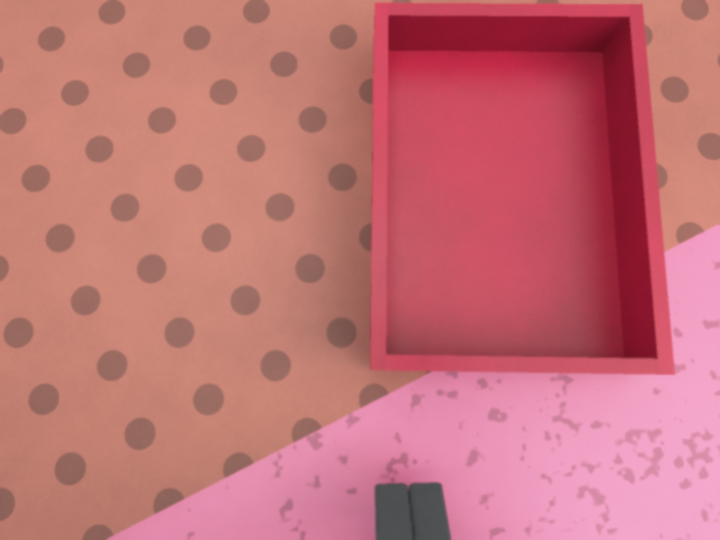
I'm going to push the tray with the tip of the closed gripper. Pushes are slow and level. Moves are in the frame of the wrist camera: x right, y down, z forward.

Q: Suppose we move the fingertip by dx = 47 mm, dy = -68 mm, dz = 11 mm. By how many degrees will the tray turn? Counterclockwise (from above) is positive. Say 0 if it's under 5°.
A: 16

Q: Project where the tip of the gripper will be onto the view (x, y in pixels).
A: [567, 252]

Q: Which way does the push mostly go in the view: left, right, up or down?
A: up
